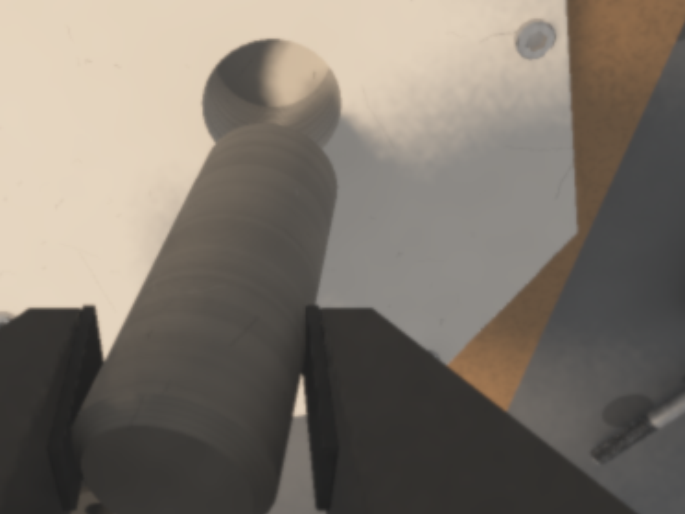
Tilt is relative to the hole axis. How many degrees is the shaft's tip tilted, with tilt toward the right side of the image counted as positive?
9°
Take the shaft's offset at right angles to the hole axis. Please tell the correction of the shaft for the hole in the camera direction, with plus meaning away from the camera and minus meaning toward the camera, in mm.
-6.6 mm
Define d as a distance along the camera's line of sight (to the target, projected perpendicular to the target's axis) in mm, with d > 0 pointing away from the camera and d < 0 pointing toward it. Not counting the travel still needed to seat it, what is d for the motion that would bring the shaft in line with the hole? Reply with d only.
-6.6
